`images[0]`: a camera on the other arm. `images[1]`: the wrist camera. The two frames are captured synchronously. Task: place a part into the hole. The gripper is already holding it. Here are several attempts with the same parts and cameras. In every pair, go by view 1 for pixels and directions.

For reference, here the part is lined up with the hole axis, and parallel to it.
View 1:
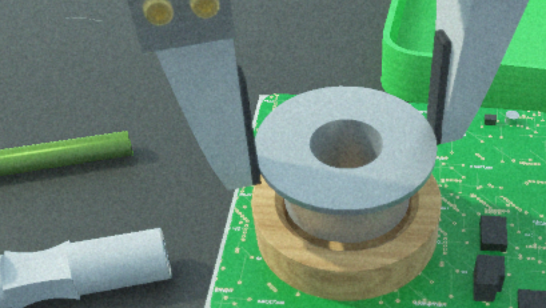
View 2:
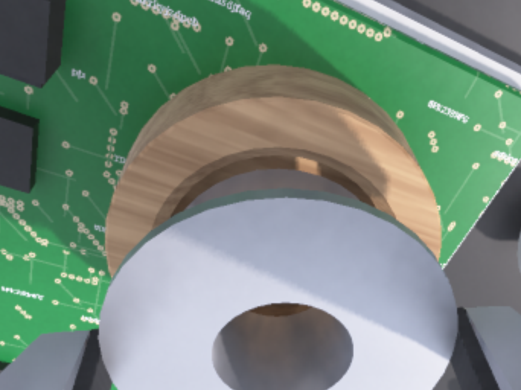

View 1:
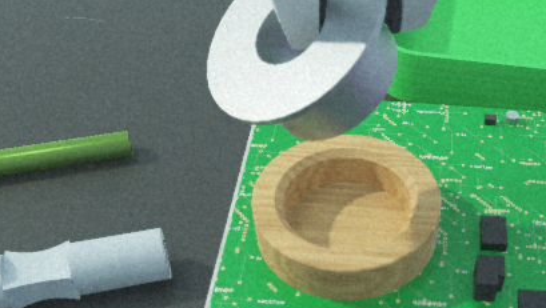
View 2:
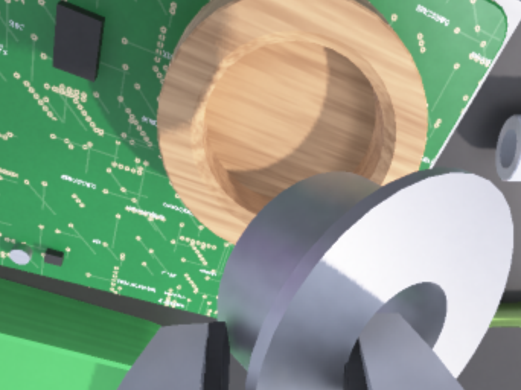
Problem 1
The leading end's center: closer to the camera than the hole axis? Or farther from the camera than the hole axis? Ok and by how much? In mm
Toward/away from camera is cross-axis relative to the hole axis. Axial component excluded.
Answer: Farther, 6 mm
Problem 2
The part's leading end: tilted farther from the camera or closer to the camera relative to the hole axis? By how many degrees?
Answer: Farther, 13.0 degrees
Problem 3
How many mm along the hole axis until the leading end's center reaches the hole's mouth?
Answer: 34 mm

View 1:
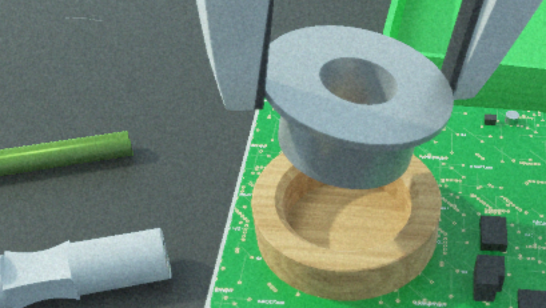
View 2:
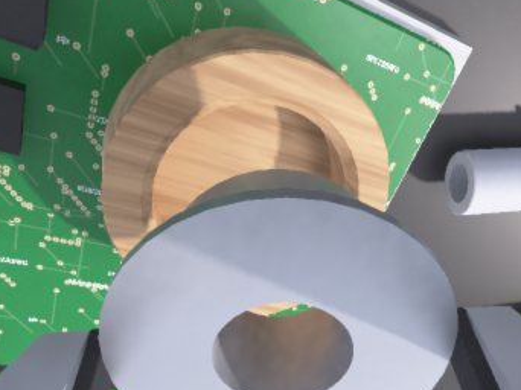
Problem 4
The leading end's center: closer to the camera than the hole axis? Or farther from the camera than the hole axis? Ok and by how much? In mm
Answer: 0 mm
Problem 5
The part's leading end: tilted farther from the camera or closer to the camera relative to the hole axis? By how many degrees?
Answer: Closer, 2.9 degrees
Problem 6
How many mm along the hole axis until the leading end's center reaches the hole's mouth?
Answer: 19 mm

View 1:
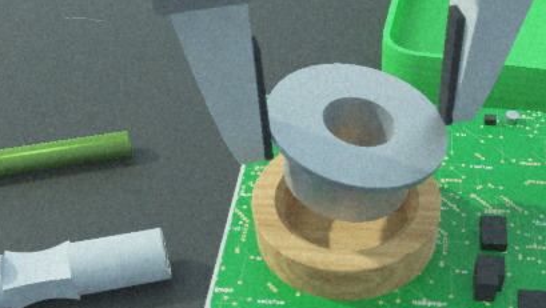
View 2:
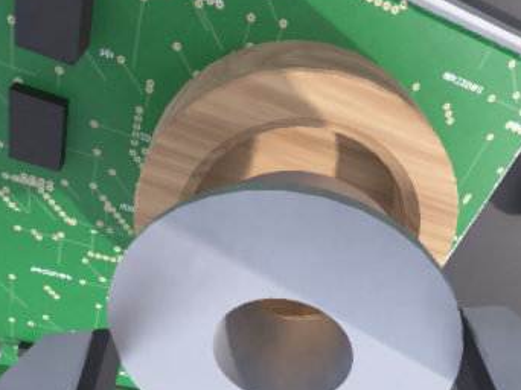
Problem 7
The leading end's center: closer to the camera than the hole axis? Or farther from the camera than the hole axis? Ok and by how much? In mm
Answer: Farther, 2 mm
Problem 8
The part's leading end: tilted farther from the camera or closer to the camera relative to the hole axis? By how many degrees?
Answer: Closer, 0.1 degrees
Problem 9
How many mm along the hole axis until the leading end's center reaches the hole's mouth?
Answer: 6 mm
